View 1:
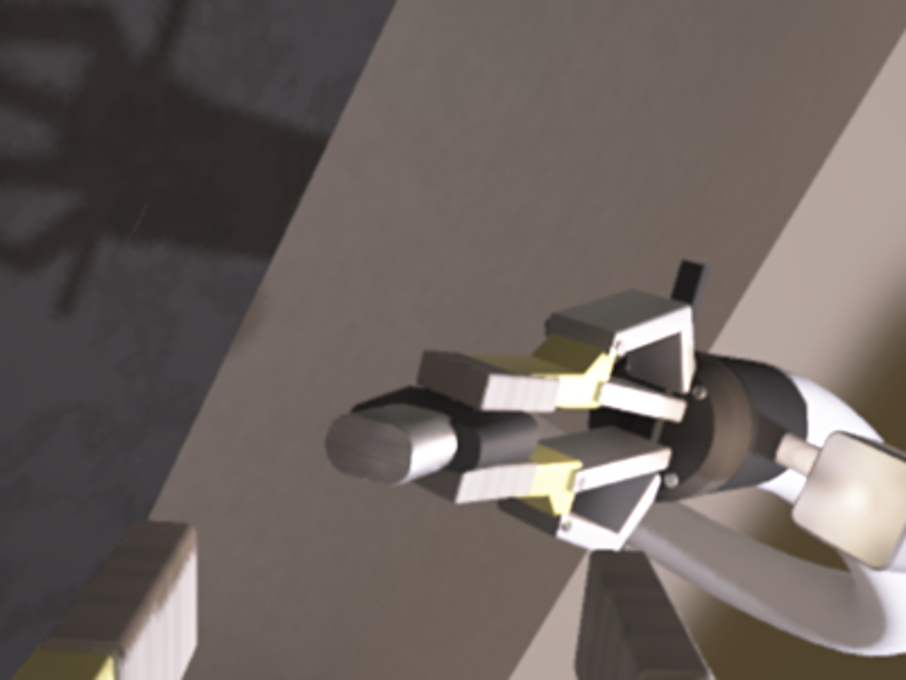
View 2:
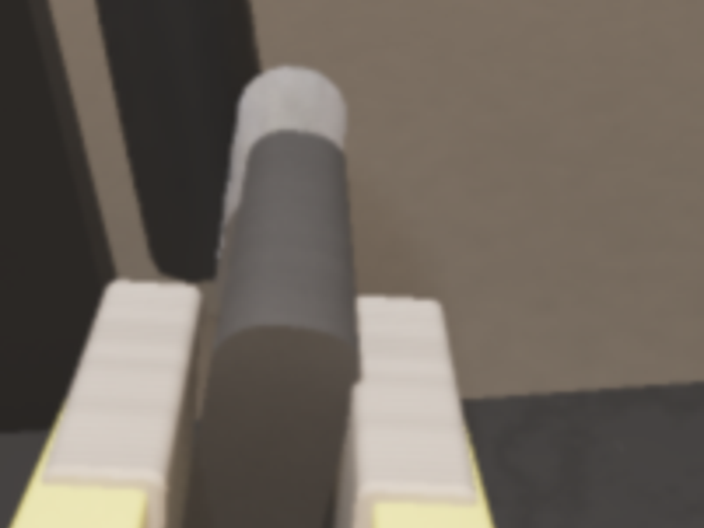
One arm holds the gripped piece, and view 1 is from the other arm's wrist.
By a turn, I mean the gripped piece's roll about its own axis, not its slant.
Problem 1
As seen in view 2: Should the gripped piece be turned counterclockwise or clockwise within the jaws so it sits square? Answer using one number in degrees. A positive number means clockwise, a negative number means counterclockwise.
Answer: -5.5
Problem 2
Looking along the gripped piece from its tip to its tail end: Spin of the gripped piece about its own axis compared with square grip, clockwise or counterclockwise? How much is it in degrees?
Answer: counterclockwise, 5.5 deg
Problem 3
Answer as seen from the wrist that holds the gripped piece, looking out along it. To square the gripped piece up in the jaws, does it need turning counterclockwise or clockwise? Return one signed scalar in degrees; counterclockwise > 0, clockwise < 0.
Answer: 5.5
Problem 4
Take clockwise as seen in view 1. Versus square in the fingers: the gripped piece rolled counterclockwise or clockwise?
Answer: counterclockwise
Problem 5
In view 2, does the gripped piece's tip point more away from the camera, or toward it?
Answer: away
